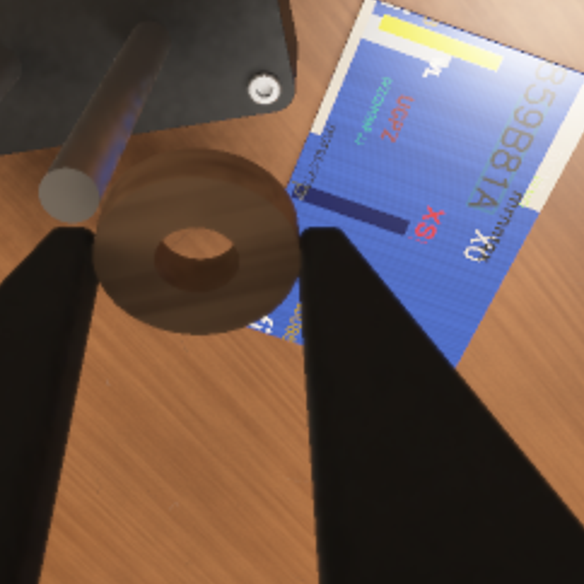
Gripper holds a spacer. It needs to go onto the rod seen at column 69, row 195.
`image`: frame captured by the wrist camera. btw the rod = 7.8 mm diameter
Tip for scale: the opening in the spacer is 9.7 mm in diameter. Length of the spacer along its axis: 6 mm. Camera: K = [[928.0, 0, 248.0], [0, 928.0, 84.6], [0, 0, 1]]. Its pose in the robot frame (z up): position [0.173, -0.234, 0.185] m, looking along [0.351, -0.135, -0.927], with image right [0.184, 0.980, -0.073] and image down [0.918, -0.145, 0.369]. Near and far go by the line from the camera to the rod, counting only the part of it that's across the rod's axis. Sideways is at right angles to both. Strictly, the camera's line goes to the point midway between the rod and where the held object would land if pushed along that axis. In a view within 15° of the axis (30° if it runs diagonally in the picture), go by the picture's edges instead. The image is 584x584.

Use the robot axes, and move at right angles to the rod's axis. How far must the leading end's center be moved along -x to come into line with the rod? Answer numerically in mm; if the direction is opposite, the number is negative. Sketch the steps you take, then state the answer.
Move right ≈ -16.2 mm, along [0.52, 0.85, 0.00]
Move farther from the camera ≈ 5.2 mm, along [0.85, -0.52, 0.00]
x: -16.2 × 0.52 + 5.2 × 0.85 = -4.0 mm
Answer: 4.0
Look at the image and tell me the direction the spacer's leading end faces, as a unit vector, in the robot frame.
[-0.18, -0.04, -0.98]
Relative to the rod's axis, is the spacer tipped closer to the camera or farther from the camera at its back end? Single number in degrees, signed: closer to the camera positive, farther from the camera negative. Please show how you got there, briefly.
Leading end at (199, 228)
10 mm back along its center line: (194, 287)
If it were straight, that would be at (187, 274)
The difference has a component of 10.2 px farther from the camera
At about 7.75 px/mm, that's 10.2 / 7.75 = 1.3 mm
Its back end leans asin(1.3 / 10) = 7° that way, so its leading end points closer to the camera
Answer: -7
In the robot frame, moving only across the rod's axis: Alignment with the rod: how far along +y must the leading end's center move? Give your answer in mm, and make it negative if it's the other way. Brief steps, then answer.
Move right ≈ -16.2 mm, along [0.52, 0.85, 0.00]
Move farther from the camera ≈ 5.2 mm, along [0.85, -0.52, 0.00]
y: -16.2 × 0.85 + 5.2 × -0.52 = -16.5 mm
Answer: -16.5
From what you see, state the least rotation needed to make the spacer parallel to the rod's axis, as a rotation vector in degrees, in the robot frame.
[2, -10, 0]
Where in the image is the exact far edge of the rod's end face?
(60, 220)
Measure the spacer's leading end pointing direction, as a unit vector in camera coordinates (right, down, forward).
[0.00, -0.52, 0.85]
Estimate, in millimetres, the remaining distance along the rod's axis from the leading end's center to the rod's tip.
5.1 mm
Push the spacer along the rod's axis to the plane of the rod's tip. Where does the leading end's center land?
(204, 207)
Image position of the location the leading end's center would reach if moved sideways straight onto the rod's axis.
(58, 216)
